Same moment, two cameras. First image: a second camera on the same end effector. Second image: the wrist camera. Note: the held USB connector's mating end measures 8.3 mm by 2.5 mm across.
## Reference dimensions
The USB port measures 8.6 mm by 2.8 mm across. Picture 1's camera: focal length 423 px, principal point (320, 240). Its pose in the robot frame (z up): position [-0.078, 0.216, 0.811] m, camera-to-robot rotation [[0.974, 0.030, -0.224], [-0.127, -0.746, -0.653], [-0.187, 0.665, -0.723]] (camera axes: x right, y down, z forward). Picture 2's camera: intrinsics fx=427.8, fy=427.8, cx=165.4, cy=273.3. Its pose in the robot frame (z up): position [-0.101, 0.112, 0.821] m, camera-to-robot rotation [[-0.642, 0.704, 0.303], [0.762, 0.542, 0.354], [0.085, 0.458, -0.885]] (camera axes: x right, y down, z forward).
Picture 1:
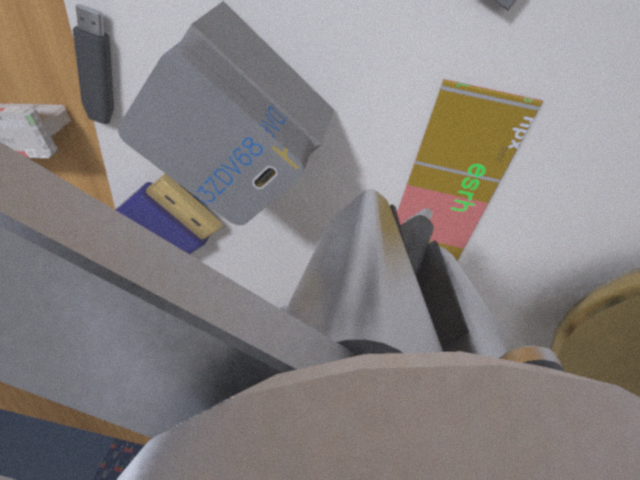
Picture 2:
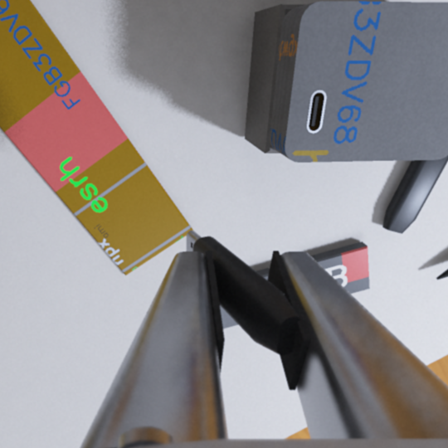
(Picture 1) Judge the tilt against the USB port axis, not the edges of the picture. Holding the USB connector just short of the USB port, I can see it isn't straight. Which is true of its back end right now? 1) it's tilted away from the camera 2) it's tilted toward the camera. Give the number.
2

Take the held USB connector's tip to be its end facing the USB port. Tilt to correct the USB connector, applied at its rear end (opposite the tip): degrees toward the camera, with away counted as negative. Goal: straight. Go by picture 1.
-9°

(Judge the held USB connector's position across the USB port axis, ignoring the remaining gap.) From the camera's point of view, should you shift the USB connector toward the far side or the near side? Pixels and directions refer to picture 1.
The far side

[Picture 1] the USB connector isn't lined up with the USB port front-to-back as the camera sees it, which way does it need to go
back, away from the camera

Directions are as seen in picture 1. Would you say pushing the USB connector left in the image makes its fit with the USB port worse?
No

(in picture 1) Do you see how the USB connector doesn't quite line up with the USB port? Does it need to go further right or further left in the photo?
It needs to go further left.
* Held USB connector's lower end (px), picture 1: (417, 218)
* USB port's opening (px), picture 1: (264, 177)
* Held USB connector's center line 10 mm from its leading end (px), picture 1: (409, 237)
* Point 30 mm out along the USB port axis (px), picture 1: (227, 251)
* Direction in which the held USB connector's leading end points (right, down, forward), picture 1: [0.38, -0.47, 0.80]
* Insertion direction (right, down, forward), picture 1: [0.19, -0.66, 0.72]
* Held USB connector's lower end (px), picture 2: (190, 246)
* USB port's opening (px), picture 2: (316, 112)
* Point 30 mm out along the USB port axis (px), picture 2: (384, 133)
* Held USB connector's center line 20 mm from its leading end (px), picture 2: (231, 283)
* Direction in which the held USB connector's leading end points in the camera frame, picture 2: [-0.36, -0.43, 0.83]
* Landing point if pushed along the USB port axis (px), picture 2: (185, 229)
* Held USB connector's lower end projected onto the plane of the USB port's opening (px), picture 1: (418, 193)

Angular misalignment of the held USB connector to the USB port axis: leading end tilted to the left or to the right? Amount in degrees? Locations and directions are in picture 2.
16° left

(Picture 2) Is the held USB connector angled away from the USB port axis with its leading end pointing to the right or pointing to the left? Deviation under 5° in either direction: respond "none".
Left
